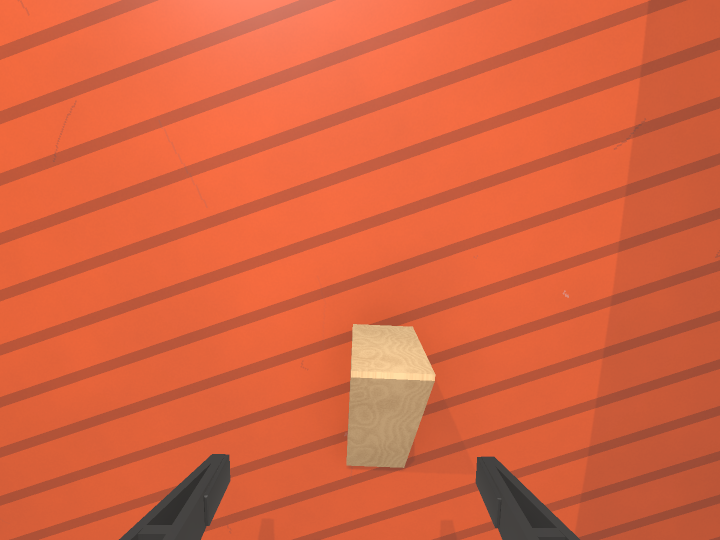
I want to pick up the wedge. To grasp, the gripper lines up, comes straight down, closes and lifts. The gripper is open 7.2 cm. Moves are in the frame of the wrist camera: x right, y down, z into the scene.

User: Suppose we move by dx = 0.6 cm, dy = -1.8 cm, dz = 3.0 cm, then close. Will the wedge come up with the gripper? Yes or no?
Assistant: Yes
